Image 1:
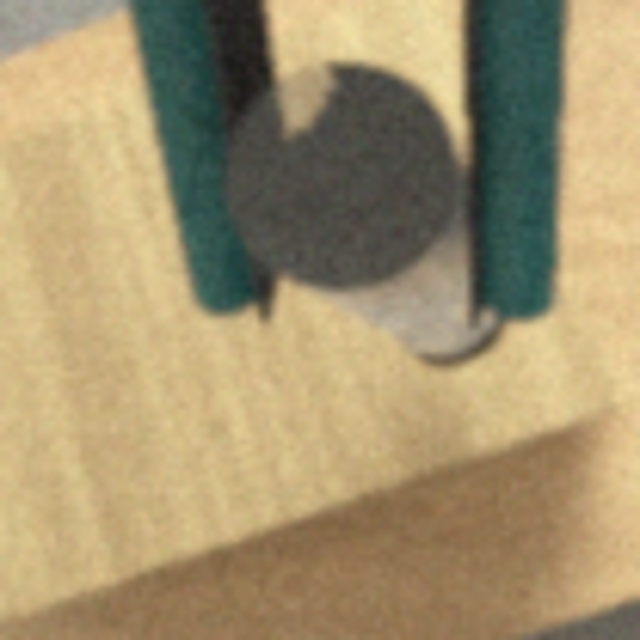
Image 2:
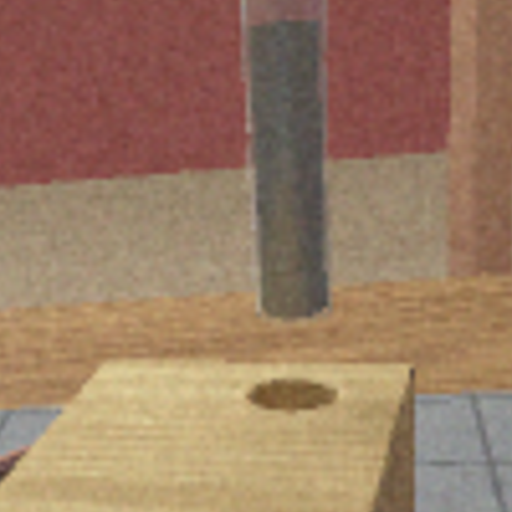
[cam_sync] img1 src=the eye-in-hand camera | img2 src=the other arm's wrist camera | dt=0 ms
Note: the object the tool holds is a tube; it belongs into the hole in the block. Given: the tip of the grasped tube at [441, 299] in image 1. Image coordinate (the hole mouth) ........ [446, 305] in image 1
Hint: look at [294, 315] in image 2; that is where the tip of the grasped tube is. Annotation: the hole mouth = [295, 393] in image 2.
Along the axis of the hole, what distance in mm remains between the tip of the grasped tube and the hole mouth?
12 mm

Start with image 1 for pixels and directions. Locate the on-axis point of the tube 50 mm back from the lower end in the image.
[391, 236]

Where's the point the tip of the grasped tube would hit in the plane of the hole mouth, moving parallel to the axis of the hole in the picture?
[448, 308]

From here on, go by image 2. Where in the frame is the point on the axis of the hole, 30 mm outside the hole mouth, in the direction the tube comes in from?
[287, 198]

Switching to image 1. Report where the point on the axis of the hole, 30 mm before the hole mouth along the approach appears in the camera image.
[424, 278]

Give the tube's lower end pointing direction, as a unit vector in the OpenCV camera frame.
[0.00, -0.03, 1.00]

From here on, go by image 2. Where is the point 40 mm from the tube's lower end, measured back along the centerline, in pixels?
[283, 37]

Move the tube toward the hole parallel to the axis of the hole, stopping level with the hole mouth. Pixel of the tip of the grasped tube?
[298, 392]

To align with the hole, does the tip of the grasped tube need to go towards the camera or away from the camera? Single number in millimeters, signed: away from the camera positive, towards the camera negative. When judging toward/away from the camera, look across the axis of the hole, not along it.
0

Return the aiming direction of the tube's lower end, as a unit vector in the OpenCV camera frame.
[0.09, 0.92, 0.39]
